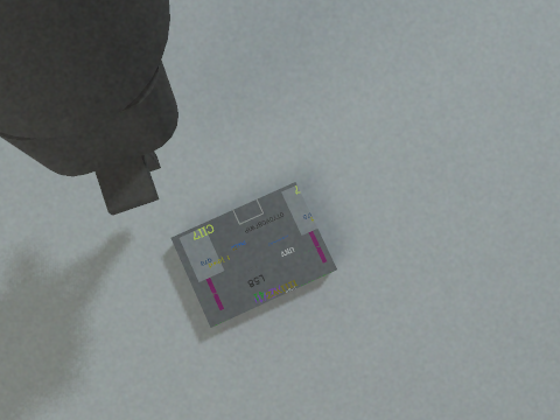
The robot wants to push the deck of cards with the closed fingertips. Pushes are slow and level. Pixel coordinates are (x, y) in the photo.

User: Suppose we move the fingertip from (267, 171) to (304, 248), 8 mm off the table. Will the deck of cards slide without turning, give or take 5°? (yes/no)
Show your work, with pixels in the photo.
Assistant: In the photo, it goes mostly down.
The center of mass is at (253, 255).
The push's line passes right of the center of mass.
Pushing down, right of the center of mass, turns it clockwise.
Answer: no
